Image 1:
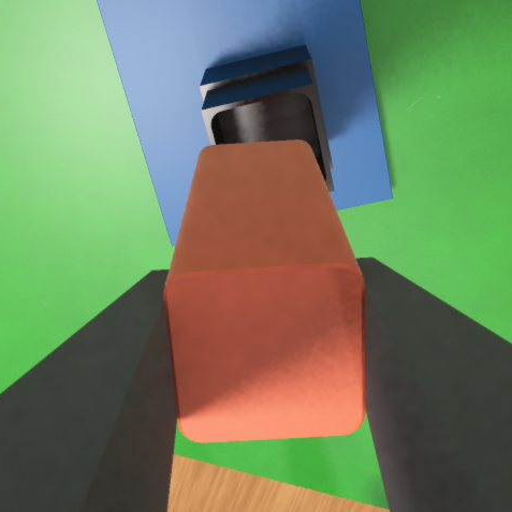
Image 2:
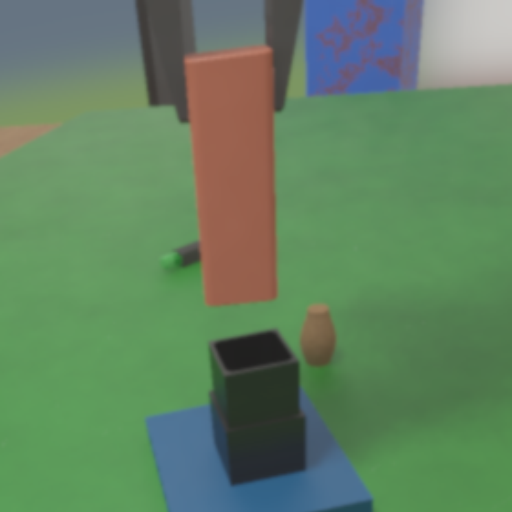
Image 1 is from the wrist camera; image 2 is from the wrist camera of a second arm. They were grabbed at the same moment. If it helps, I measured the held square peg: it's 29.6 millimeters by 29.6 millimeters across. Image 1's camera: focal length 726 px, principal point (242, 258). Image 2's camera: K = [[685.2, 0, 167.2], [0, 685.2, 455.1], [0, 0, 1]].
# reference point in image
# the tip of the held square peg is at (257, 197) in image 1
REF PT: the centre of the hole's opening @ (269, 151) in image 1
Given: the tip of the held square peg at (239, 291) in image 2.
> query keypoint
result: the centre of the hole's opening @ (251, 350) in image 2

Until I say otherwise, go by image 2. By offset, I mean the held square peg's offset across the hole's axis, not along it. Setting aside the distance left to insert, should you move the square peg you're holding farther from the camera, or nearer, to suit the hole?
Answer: Farther
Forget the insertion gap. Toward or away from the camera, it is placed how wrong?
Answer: Too much toward the camera
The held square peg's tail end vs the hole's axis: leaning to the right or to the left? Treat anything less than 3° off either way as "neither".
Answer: neither
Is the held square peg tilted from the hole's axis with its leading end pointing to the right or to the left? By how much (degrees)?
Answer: 1° left
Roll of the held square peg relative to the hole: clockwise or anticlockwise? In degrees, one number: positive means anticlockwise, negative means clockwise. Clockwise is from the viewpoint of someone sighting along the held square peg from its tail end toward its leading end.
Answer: -10
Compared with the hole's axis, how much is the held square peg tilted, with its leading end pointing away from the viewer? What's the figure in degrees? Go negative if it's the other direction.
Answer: -3
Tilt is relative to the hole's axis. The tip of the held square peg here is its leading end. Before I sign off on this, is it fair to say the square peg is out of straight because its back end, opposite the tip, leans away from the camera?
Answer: Yes
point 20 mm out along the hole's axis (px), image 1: (270, 171)
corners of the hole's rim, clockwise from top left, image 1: (207, 114), (309, 90), (328, 187), (232, 208)
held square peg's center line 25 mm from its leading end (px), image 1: (259, 227)
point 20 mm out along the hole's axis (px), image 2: (249, 309)
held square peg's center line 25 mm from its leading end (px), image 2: (236, 231)
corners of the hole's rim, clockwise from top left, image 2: (211, 342), (274, 329), (294, 359), (226, 373)
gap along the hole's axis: 31 mm
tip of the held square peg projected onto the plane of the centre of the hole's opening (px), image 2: (243, 355)
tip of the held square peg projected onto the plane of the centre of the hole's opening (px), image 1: (257, 163)
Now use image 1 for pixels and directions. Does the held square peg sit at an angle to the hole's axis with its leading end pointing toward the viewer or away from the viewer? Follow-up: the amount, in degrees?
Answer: 3° away
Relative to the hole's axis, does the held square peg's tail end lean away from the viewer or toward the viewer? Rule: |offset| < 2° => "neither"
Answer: toward
